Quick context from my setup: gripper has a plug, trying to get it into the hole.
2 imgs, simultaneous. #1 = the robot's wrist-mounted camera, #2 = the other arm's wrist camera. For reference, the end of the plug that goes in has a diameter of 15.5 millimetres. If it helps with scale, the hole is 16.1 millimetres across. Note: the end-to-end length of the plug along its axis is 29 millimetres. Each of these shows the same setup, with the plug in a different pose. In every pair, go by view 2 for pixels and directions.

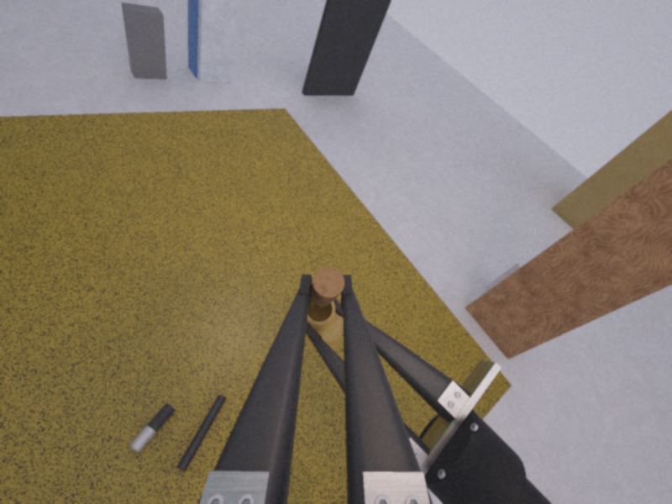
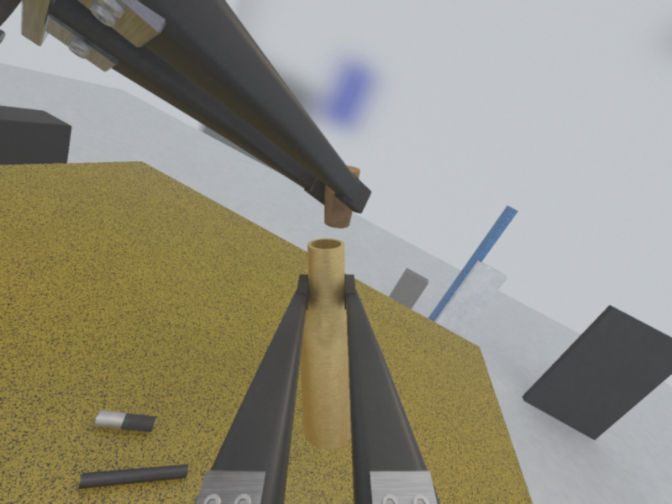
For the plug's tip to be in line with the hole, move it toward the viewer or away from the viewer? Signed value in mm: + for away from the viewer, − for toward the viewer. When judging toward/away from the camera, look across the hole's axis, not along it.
-2.4

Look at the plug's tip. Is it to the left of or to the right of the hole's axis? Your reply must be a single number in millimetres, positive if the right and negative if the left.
5.7

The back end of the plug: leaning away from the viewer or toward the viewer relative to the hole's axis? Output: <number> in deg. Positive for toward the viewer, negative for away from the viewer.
6

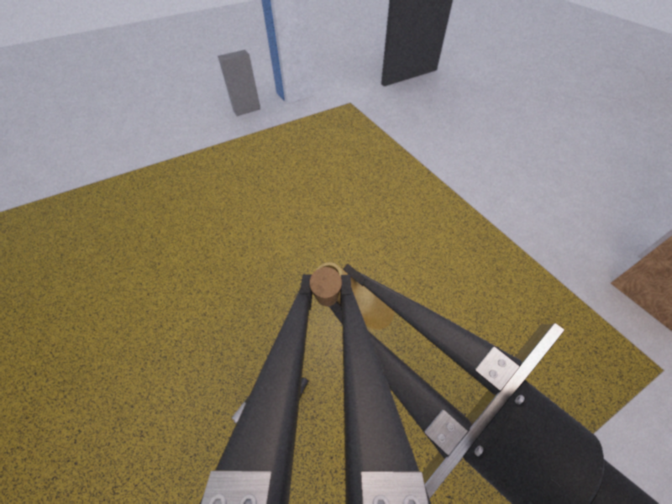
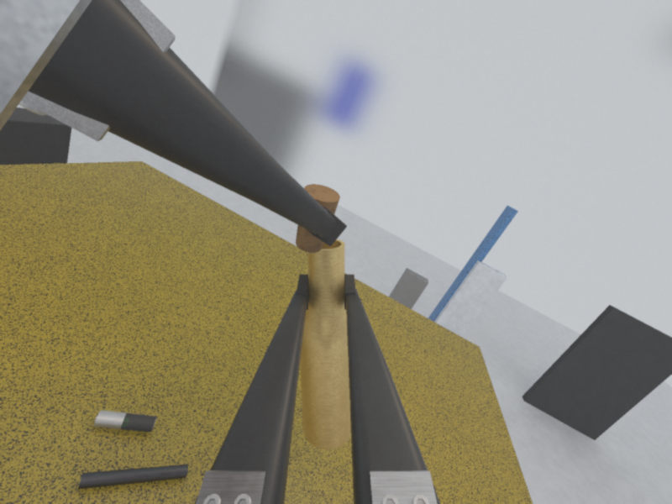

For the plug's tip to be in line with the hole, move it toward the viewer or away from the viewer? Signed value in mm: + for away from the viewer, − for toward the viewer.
8.6

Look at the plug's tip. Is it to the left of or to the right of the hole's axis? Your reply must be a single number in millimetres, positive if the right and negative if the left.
-8.8

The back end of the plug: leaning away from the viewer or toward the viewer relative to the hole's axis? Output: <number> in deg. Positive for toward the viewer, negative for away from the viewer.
16

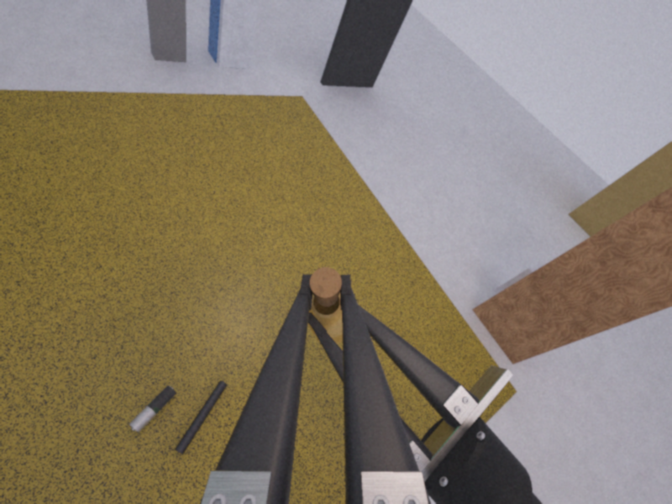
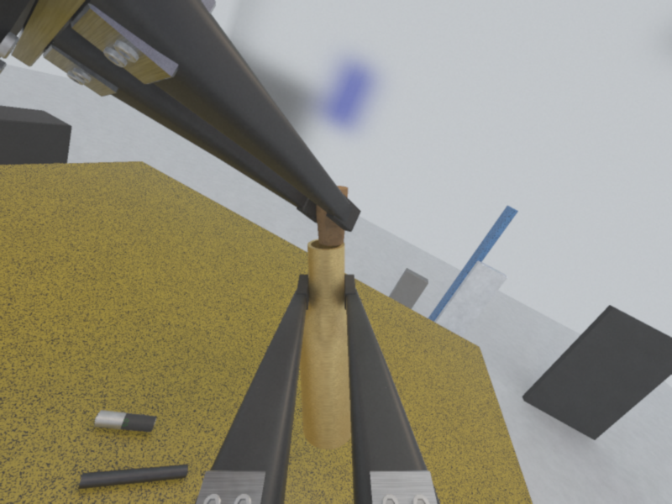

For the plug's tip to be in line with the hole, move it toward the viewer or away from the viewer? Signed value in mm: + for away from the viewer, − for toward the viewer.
-2.4

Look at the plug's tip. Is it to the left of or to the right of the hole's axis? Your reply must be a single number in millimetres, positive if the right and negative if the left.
2.7

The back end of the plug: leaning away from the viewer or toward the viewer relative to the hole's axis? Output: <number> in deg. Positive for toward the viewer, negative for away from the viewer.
-1

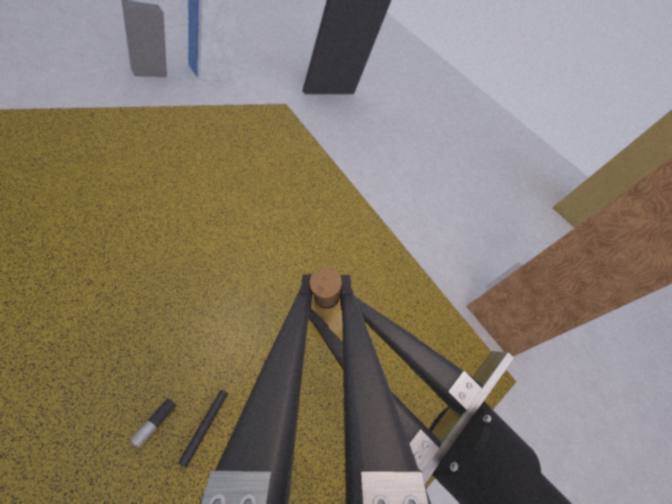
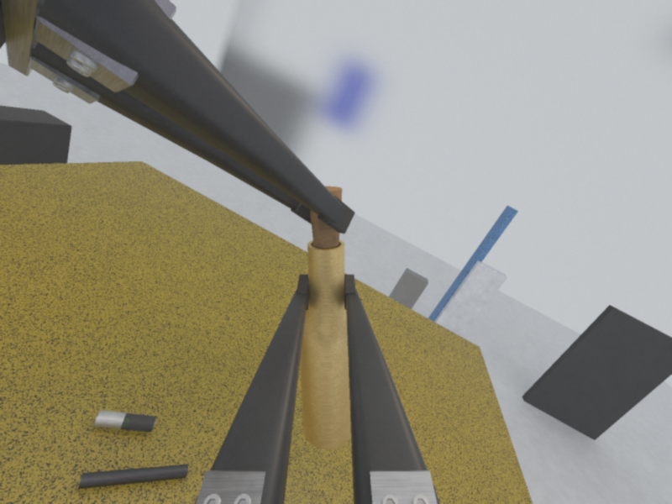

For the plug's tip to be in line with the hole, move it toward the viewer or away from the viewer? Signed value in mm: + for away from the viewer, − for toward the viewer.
0.0

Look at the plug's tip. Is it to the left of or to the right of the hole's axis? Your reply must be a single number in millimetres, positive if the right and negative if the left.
0.0

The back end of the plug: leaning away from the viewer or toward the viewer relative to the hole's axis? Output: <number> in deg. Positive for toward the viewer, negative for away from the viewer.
0

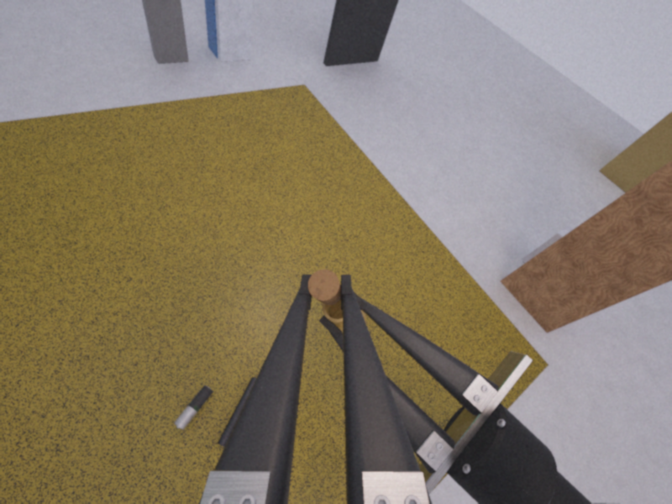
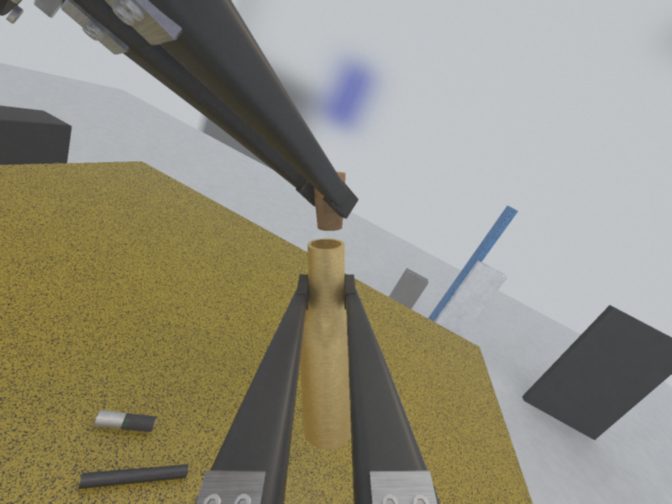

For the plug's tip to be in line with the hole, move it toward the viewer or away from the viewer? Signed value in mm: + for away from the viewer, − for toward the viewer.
-7.1

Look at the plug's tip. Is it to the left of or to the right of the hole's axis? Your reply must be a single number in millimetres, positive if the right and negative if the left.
2.0

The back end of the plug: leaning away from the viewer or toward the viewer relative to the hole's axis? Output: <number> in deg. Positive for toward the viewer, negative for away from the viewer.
0

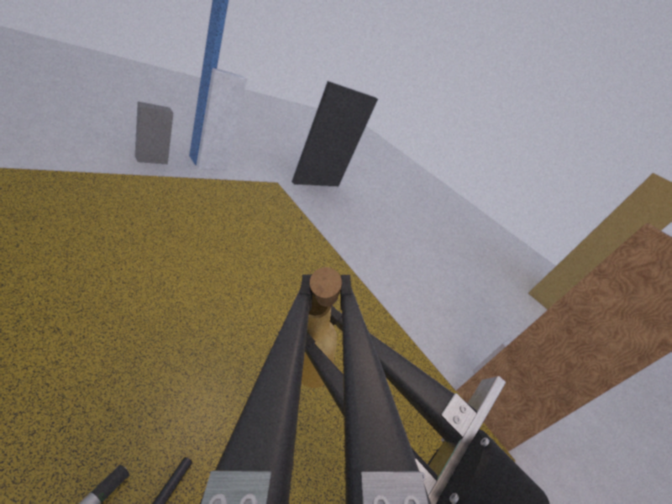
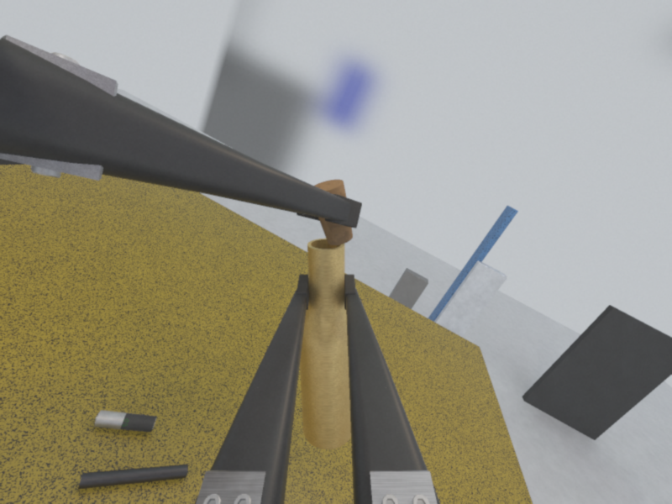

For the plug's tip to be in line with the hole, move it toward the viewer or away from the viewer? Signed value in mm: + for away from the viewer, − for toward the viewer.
2.6

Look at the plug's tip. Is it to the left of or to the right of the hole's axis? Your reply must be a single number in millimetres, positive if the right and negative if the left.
7.3

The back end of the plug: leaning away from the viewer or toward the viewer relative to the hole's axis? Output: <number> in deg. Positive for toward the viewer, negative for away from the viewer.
8
